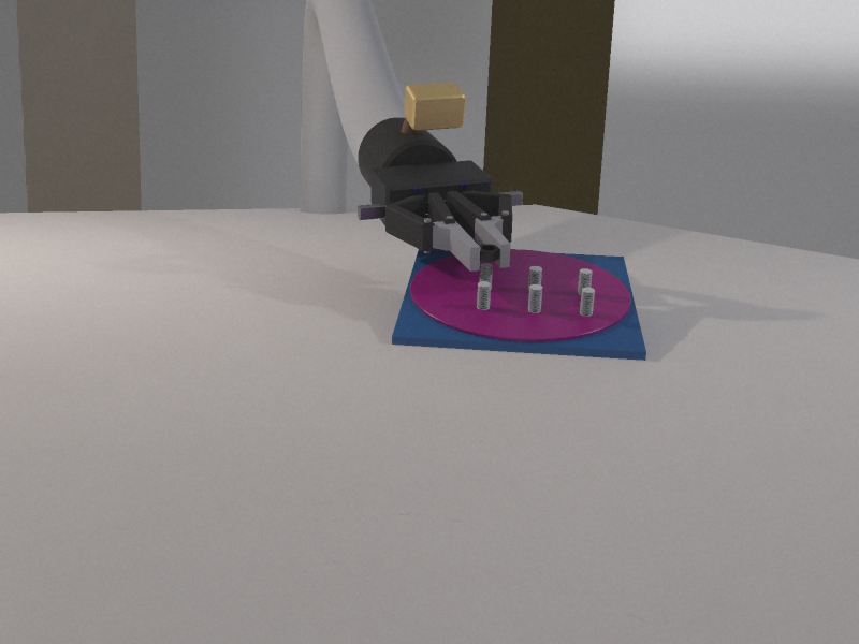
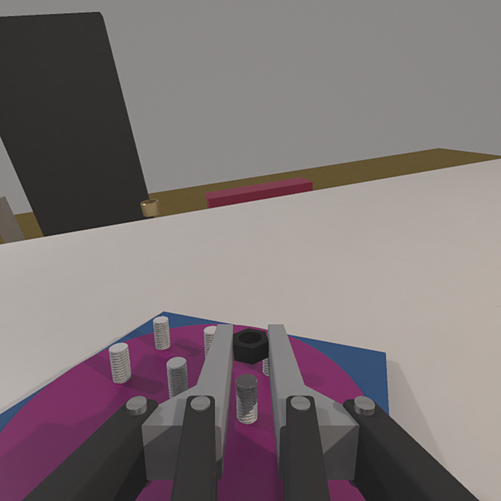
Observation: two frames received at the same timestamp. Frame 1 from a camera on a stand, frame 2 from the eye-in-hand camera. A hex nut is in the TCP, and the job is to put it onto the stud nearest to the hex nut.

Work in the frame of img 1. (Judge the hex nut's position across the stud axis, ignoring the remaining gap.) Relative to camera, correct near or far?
Far
